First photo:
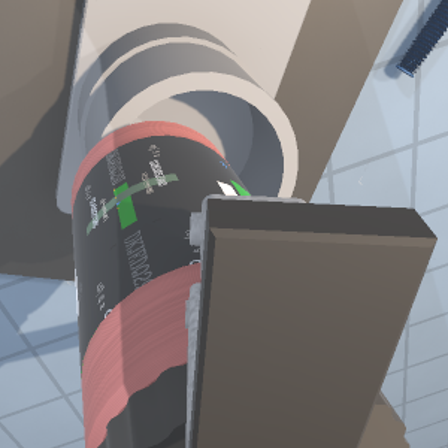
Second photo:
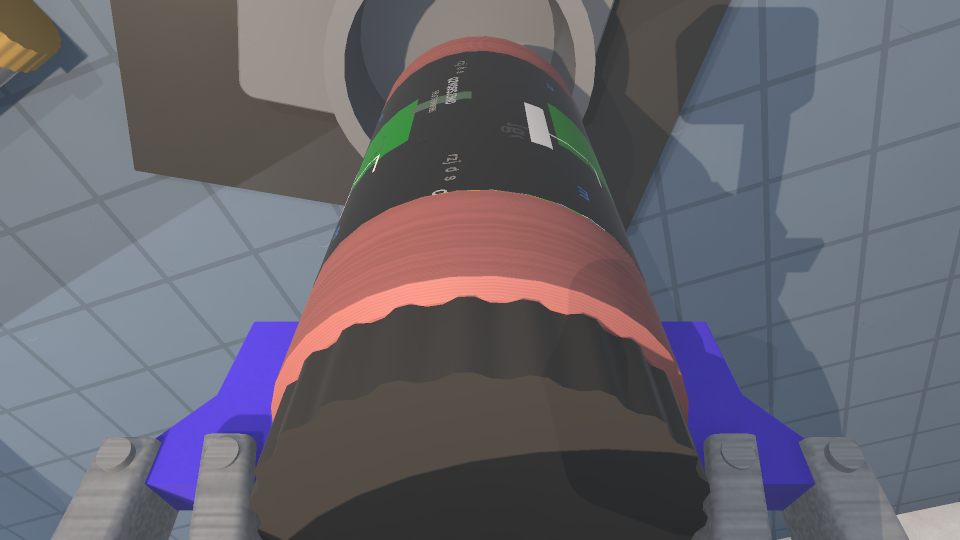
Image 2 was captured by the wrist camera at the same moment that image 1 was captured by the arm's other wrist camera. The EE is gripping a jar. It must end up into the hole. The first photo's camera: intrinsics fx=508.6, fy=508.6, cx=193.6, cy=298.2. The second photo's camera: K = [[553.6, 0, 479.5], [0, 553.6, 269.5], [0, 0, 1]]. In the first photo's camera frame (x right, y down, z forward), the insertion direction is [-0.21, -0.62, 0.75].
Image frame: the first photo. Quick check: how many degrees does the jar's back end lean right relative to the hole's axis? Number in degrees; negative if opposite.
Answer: +1

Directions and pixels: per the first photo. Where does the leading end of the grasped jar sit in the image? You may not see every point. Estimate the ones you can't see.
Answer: x=153, y=200

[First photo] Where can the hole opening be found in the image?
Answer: x=197, y=183

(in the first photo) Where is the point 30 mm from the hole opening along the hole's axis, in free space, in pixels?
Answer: x=216, y=222

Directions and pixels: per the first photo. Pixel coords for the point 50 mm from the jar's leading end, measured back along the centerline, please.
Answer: x=178, y=270

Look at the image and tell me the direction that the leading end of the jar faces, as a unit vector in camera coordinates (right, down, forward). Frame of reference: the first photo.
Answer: [-0.21, -0.58, 0.79]

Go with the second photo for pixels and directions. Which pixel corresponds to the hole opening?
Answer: x=461, y=80

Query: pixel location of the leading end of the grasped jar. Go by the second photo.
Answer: x=479, y=136

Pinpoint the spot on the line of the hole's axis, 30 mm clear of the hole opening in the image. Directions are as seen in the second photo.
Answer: x=464, y=116

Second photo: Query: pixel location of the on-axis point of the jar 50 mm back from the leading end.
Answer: x=479, y=217

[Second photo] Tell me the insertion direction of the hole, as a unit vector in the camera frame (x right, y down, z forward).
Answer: [-0.05, -0.59, 0.81]

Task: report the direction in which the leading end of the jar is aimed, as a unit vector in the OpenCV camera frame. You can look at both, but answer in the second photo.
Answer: [0.00, -0.59, 0.81]

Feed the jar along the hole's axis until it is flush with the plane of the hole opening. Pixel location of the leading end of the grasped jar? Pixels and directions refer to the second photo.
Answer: x=479, y=134

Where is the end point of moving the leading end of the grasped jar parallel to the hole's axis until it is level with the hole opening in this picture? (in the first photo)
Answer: x=153, y=198
